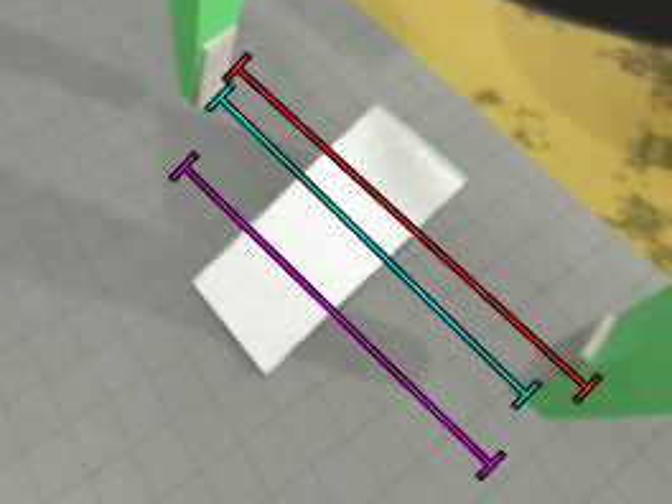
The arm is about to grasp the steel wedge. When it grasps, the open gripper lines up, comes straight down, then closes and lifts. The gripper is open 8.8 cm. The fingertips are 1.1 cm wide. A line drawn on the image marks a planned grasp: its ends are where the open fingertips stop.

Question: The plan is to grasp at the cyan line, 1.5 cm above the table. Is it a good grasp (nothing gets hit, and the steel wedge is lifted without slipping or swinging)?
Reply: Yes.
